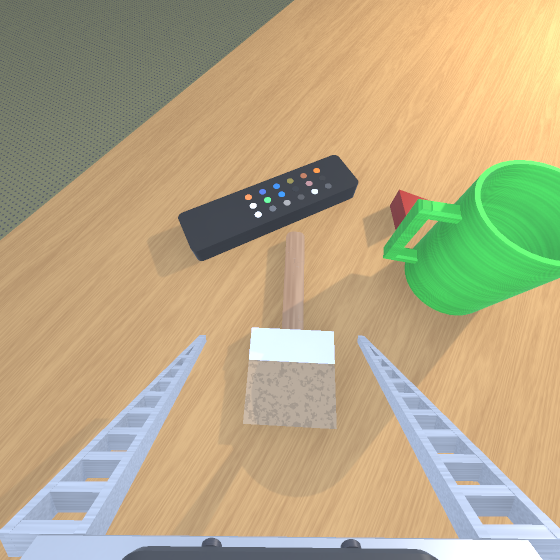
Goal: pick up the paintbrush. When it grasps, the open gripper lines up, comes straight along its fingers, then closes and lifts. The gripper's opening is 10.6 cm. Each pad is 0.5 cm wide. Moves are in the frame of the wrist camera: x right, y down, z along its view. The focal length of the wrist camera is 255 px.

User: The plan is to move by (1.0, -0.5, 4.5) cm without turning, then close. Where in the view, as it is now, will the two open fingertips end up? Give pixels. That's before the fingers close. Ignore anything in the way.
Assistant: (232, 320) and (353, 320)

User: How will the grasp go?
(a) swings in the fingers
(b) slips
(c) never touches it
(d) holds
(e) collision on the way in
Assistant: d
